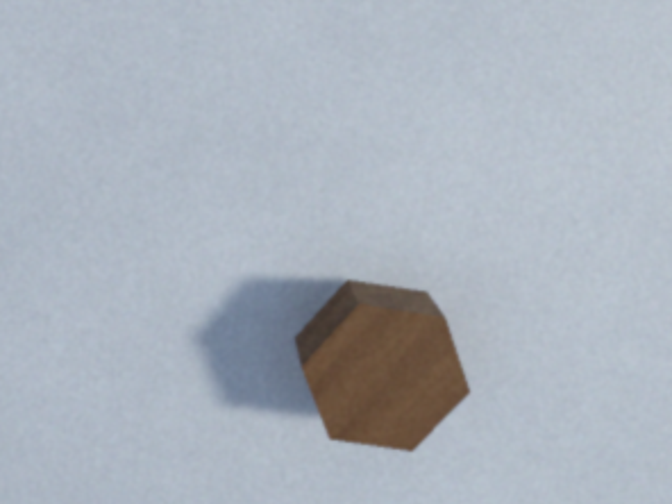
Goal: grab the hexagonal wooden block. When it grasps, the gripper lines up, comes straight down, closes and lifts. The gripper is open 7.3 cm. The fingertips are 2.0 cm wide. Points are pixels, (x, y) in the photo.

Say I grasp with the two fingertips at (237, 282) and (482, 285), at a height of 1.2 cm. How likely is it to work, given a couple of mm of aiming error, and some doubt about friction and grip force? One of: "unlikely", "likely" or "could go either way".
could go either way
